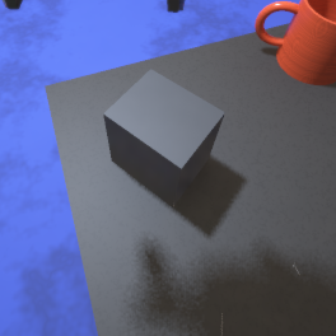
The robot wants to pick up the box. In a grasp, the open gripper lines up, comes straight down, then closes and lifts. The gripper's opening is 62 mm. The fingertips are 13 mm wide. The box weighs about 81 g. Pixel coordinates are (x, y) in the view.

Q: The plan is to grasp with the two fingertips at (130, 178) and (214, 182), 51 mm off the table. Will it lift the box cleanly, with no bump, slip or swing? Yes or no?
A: No
